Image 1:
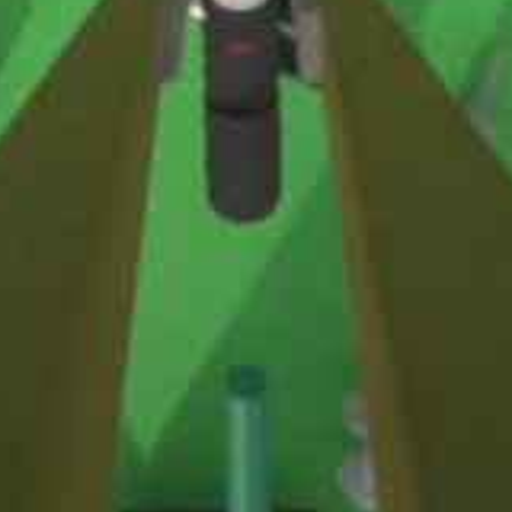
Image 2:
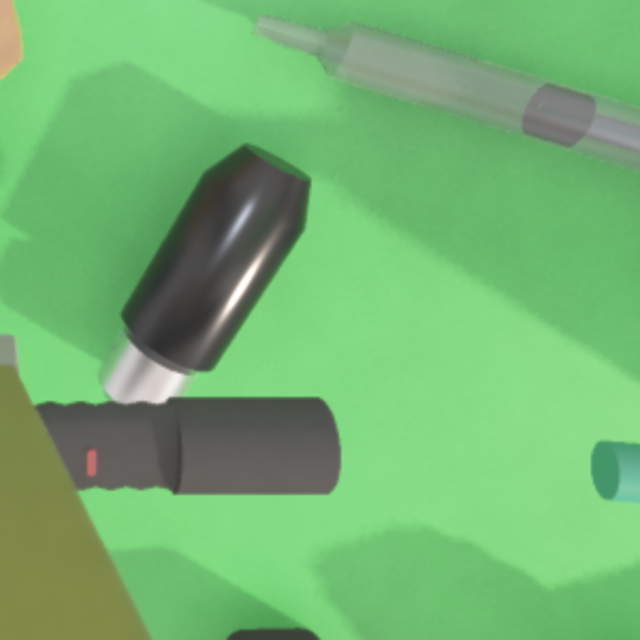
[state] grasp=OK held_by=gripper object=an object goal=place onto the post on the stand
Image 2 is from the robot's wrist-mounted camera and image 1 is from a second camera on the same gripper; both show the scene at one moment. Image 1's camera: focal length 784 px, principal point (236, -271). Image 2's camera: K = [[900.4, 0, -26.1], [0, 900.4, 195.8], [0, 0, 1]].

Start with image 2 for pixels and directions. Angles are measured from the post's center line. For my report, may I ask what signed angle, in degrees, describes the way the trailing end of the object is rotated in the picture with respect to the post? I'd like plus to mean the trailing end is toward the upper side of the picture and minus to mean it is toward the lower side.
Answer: -5°
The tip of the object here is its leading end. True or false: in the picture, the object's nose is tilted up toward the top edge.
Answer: True
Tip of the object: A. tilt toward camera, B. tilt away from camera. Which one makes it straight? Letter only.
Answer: A
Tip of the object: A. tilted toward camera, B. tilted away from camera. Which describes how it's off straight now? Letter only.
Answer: B
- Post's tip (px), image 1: (246, 381)
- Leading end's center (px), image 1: (243, 193)
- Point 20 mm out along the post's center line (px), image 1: (244, 272)
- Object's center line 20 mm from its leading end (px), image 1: (241, 94)
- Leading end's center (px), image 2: (323, 445)
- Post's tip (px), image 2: (604, 470)
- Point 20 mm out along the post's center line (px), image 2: (437, 455)
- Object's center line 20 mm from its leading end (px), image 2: (175, 445)
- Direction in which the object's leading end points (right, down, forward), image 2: [1.00, 0.00, 0.00]
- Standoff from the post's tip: 34 mm
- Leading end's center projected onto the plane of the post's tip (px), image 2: (605, 469)
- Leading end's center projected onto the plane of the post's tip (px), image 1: (246, 381)
